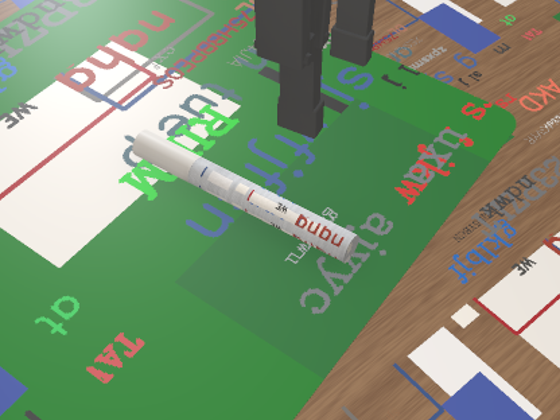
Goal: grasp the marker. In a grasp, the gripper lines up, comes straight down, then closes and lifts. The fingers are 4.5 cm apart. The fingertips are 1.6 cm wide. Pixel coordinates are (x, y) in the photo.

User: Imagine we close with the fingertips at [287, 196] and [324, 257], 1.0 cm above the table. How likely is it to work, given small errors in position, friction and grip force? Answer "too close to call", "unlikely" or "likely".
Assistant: unlikely
